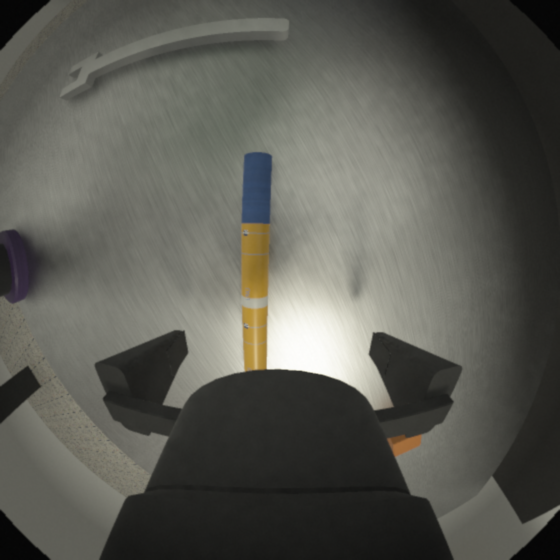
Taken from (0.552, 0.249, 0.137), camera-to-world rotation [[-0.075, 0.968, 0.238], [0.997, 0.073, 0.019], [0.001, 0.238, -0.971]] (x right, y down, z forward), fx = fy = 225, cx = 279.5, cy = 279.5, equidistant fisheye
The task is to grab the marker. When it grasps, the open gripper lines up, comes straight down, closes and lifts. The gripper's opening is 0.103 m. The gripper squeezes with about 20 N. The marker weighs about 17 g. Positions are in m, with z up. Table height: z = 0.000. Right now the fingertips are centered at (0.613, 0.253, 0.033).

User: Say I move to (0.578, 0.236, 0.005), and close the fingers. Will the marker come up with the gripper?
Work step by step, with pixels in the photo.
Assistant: Open fingertips: (175, 267) and (338, 268)
Their height above the table: 0.005 m
Way in: clear.
The fingers overlap it by 0.012 m from their tips.
Width at the pads: 0.015 m
Once gripped, the pads press on it head-on.
Weight: about 17 g
Center of mass: (254, 274), 0.003 m horizontally from the middle of where it's gripped
The pads can hold that.
Answer: Yes.
